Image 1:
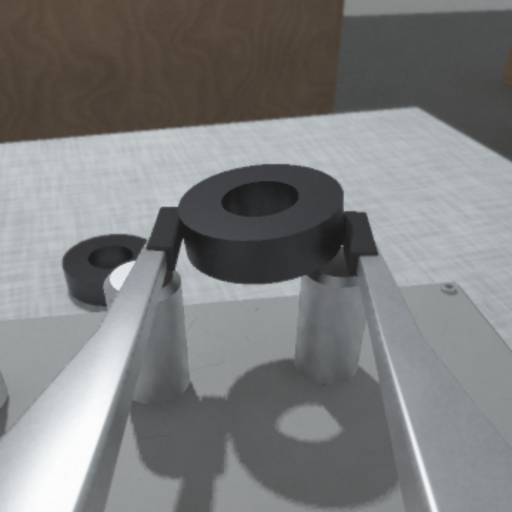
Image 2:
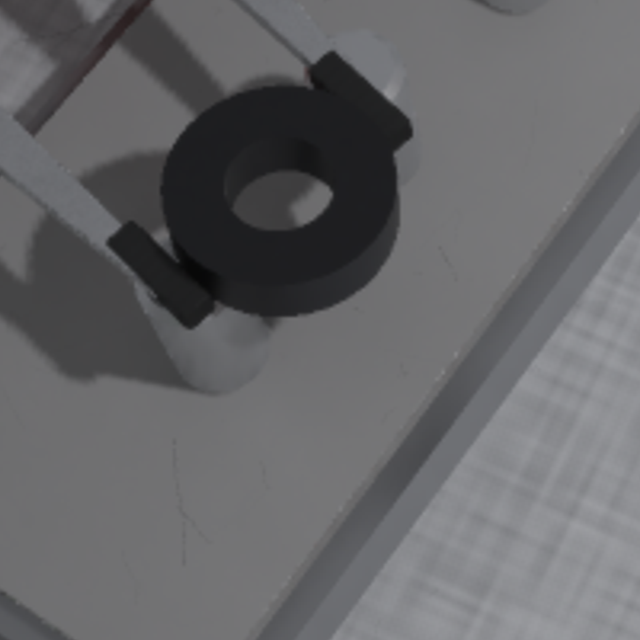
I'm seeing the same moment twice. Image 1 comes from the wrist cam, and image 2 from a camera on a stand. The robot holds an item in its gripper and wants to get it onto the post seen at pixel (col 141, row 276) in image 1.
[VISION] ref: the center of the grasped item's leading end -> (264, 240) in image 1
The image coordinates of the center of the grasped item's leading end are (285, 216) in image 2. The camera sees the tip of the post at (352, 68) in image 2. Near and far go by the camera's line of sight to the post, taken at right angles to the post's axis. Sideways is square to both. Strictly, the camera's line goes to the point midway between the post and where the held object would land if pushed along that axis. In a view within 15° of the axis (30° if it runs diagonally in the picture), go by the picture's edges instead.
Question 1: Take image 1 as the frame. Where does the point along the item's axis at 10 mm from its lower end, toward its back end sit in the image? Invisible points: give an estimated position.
(260, 208)
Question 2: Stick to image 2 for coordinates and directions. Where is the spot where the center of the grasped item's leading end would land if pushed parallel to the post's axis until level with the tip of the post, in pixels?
(287, 222)
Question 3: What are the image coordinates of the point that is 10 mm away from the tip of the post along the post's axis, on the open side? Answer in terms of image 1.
(137, 243)
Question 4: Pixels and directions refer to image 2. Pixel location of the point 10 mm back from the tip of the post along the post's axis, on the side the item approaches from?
(346, 44)
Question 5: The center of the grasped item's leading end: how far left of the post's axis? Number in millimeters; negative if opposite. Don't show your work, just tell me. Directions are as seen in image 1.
-34.1
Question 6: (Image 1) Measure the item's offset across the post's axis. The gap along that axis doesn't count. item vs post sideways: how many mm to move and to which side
34.1 mm, left
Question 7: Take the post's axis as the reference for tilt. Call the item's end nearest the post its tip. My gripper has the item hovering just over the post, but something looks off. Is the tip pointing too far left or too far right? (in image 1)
Too far right.
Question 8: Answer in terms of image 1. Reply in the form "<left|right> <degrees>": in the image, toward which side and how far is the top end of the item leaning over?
left 6
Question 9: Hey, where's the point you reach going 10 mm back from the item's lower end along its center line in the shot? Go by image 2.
(281, 191)
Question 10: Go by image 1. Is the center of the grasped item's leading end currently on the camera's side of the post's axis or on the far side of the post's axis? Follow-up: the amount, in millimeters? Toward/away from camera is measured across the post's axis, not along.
Far side, 12.3 mm
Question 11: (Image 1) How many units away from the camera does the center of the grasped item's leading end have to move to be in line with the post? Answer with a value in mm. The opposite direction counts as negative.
-12.3
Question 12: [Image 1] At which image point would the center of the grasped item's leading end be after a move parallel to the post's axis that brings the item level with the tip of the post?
(263, 248)
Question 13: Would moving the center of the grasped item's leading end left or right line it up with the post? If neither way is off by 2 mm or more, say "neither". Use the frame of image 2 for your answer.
Right
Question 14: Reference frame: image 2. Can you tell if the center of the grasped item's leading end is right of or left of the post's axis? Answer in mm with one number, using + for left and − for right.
21.7
